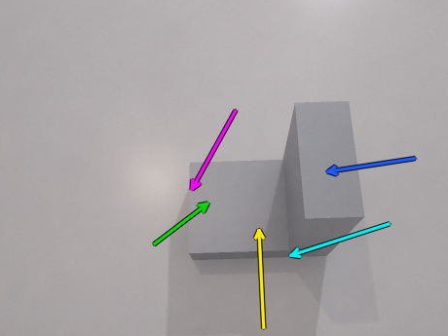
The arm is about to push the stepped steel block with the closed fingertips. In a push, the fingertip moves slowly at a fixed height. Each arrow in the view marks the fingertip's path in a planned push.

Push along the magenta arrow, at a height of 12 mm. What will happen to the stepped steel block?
It slides, and turns counterclockwise by about 30° (seen from above).
